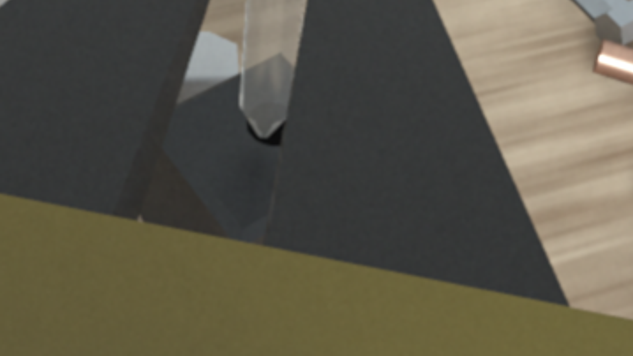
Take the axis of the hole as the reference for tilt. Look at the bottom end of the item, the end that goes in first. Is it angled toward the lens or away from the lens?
toward
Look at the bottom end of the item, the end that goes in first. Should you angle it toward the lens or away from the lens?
away
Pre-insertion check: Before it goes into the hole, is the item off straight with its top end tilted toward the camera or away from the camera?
Its top end is tilted 2° away from the camera.
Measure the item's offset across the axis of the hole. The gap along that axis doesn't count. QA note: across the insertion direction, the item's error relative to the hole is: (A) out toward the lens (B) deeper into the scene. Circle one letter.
A
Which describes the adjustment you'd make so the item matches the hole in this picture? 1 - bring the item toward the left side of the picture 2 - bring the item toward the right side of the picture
2
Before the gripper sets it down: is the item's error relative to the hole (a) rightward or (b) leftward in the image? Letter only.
b
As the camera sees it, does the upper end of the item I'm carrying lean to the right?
No
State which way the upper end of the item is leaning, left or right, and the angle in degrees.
Left, 2 degrees
